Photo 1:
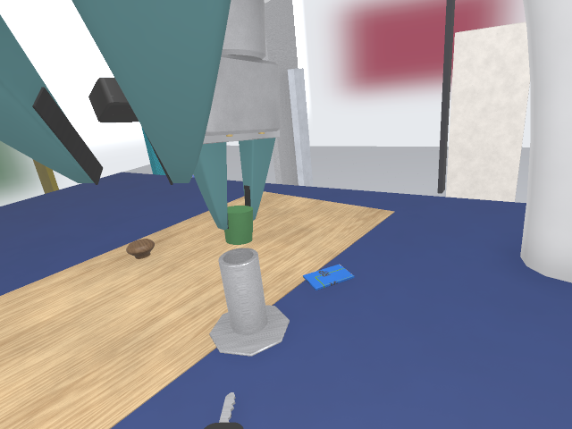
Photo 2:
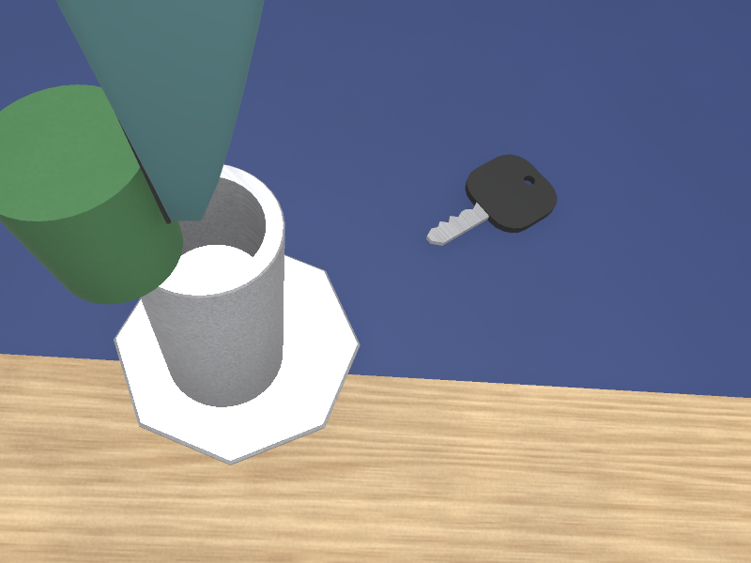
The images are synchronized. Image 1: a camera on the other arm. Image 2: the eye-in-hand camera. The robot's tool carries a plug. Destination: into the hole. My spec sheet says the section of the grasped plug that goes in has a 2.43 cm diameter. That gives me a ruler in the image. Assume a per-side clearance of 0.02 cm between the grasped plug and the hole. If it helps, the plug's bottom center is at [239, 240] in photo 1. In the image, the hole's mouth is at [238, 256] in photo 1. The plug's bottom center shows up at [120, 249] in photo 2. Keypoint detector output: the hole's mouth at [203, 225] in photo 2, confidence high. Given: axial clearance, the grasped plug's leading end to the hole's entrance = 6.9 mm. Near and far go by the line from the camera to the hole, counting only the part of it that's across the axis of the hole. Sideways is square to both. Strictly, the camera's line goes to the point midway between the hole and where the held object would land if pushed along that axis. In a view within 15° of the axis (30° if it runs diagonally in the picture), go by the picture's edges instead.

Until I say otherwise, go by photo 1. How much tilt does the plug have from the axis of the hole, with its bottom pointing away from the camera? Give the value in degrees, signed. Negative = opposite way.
-4
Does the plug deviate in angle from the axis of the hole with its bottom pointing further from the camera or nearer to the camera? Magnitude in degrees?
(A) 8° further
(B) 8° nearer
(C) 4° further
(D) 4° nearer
D
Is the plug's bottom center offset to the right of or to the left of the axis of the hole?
Right
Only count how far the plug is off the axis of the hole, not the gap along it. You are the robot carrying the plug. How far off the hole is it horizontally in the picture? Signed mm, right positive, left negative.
+3.0 mm
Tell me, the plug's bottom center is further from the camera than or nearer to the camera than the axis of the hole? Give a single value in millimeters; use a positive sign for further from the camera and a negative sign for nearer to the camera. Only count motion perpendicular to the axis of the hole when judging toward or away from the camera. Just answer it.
+16.5
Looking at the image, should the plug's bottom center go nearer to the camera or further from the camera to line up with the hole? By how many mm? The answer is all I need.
Nearer, 16.5 mm
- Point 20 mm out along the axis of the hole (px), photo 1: [234, 234]
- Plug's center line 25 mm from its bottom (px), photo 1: [237, 211]
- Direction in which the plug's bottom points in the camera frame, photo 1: [0.02, 0.96, 0.27]
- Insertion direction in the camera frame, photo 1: [0.10, 0.93, 0.35]
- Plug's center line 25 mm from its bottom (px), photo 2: [65, 158]
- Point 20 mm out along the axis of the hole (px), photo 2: [192, 161]
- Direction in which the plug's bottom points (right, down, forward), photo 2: [0.00, 0.50, 0.87]
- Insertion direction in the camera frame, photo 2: [-0.12, 0.48, 0.87]
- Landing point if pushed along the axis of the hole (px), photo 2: [127, 267]
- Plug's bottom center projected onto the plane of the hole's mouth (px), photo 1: [240, 247]
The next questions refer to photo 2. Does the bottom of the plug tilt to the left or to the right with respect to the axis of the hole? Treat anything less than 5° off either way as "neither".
Right
